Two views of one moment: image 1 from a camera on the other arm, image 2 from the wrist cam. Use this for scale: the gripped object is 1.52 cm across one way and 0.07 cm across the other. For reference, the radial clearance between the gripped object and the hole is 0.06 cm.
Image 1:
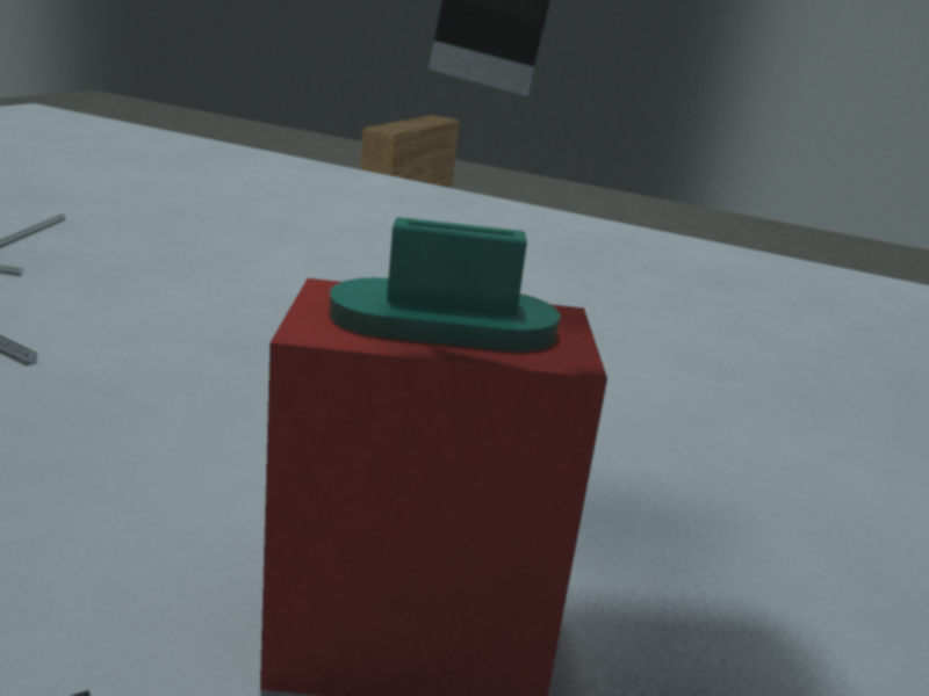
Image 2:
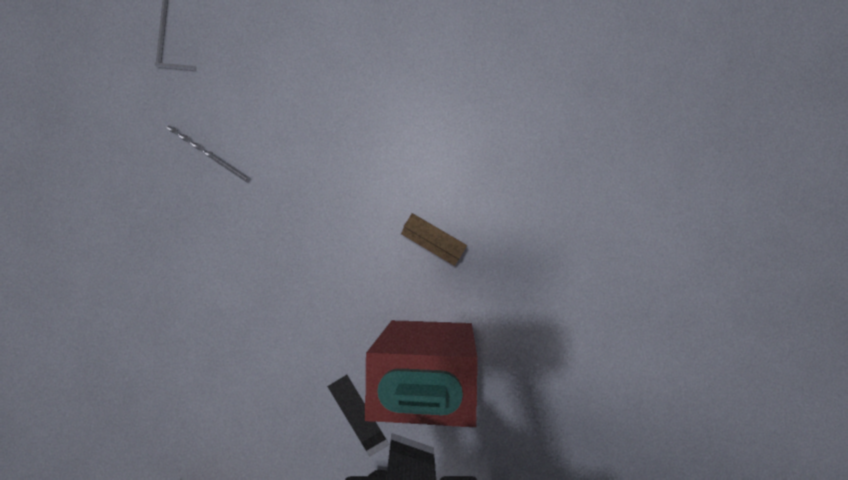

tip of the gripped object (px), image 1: (477, 82)
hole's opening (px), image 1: (460, 228)
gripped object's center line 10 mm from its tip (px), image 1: (493, 9)
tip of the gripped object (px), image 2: (412, 441)
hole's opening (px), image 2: (419, 404)
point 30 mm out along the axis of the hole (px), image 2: (409, 446)
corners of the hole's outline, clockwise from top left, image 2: (398, 400), (439, 403), (439, 407), (398, 405)
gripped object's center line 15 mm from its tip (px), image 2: (412, 468)
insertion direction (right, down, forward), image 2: [0.09, -0.01, 1.00]
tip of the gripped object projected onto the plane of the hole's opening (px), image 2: (419, 410)
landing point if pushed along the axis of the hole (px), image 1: (460, 232)

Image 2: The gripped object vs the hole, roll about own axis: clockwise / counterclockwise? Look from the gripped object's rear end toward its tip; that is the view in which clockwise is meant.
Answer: clockwise

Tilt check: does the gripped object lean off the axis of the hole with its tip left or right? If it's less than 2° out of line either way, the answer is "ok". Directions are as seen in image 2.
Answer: left

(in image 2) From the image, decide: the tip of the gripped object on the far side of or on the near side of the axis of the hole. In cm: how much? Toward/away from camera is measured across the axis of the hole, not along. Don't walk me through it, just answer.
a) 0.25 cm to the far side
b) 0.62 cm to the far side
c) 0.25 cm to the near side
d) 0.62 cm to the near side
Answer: a

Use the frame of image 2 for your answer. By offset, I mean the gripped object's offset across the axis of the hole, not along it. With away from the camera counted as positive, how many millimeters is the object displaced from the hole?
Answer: 2.5 mm
